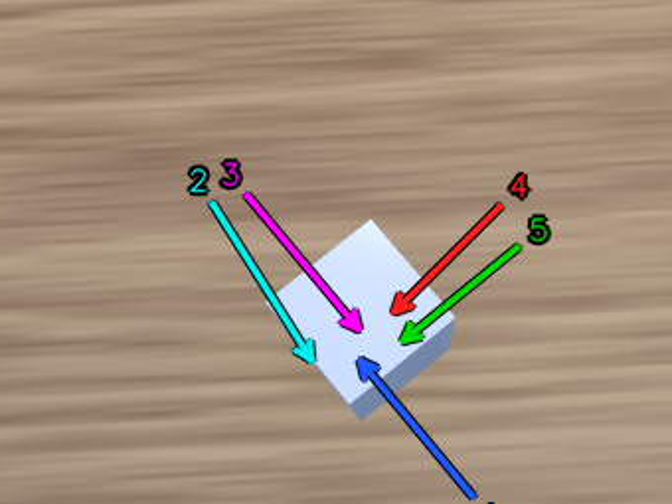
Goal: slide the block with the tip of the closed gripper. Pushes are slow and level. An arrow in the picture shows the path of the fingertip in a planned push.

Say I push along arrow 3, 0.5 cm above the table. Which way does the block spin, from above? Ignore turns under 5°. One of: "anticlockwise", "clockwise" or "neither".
neither
